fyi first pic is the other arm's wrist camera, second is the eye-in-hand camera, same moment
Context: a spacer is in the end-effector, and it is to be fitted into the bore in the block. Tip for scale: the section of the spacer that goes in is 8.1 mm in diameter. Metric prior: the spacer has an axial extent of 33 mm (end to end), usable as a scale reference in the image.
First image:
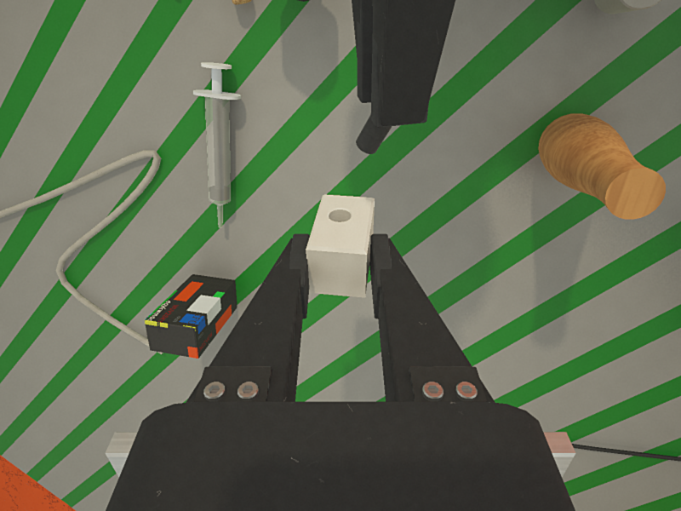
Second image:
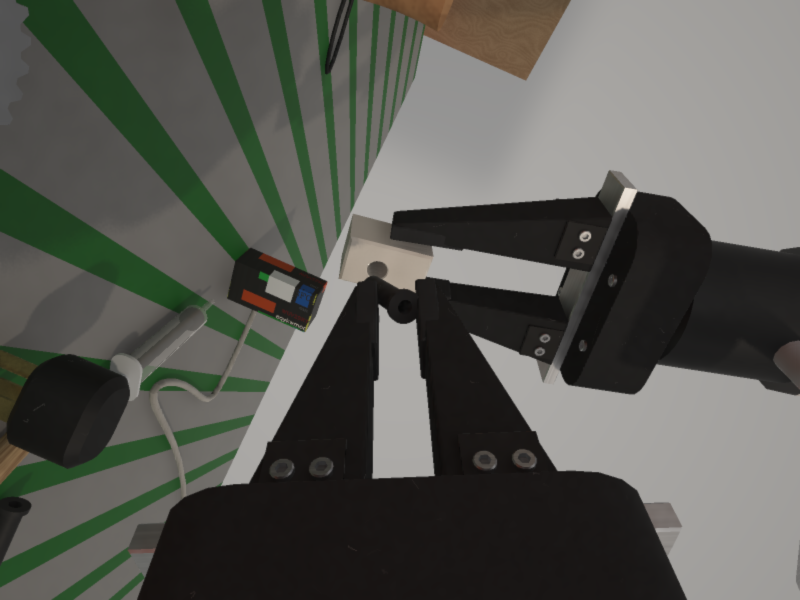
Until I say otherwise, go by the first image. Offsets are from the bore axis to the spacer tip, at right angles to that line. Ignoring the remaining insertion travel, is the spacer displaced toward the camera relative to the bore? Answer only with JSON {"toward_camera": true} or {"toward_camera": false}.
{"toward_camera": false}
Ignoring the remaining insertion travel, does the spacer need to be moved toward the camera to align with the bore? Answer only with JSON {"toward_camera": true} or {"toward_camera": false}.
{"toward_camera": true}
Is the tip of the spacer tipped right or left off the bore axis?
left
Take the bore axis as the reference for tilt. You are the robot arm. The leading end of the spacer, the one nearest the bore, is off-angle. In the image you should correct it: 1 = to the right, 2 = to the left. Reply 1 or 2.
1
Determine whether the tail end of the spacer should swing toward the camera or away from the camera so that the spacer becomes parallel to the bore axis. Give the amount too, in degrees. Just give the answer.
away, 16.6°
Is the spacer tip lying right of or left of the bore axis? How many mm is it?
right, 9.5 mm
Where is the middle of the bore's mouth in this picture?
(339, 214)
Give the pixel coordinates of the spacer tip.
(366, 145)
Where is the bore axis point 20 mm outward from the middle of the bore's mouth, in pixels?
(339, 168)
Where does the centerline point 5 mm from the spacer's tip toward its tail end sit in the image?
(372, 135)
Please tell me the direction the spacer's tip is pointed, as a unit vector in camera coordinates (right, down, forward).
[-0.37, 0.50, 0.78]
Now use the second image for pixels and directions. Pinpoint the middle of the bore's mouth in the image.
(377, 270)
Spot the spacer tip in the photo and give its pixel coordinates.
(372, 286)
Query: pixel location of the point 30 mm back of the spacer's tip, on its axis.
(401, 304)
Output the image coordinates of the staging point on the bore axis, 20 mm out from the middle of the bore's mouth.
(376, 297)
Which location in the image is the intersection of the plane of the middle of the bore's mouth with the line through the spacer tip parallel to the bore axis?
(373, 250)
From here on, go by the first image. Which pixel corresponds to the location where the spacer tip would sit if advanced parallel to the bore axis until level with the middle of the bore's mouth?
(364, 210)
